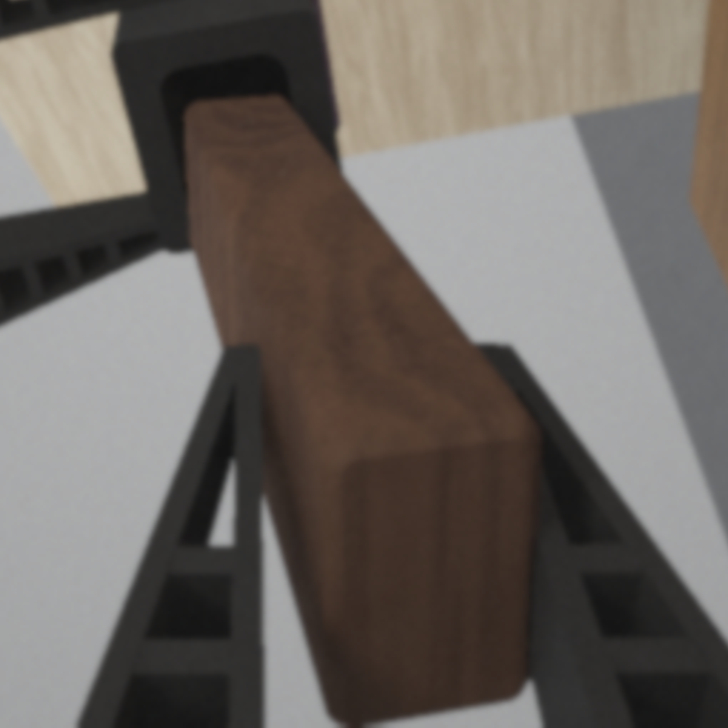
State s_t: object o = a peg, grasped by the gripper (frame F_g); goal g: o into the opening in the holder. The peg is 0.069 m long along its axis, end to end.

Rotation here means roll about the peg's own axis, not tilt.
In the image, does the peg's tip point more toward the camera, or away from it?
away
